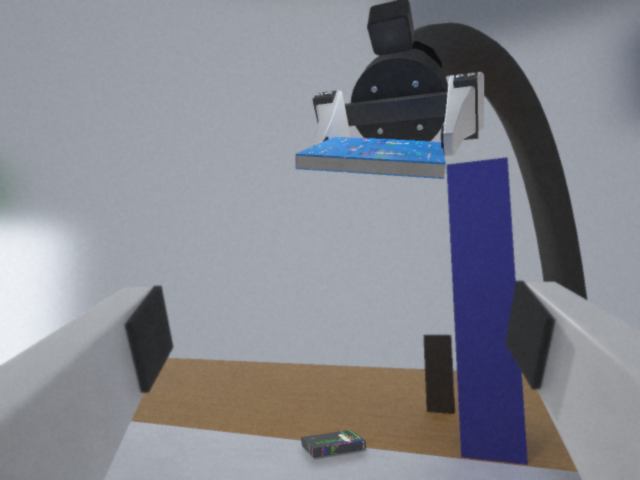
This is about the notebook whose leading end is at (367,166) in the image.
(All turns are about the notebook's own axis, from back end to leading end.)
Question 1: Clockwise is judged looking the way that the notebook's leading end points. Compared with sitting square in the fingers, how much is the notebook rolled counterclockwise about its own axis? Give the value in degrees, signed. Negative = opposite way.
8.3
